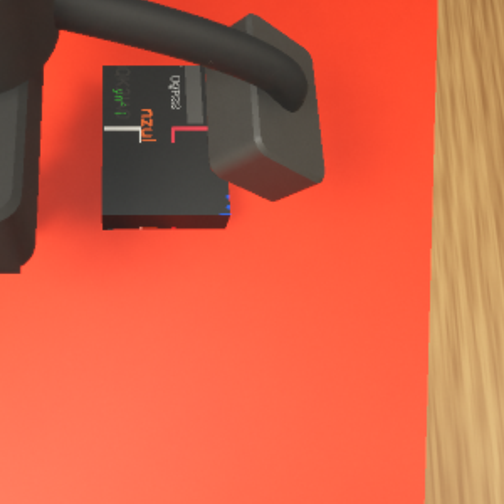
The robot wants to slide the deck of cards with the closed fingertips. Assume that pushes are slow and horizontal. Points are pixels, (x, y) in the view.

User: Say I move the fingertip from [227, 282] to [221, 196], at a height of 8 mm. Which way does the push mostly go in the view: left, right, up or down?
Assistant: up

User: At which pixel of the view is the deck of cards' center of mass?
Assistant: [162, 145]

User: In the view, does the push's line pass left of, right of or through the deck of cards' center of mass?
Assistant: Right of it

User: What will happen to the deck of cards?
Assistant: It slides, and turns counterclockwise by about 20° (seen from above).
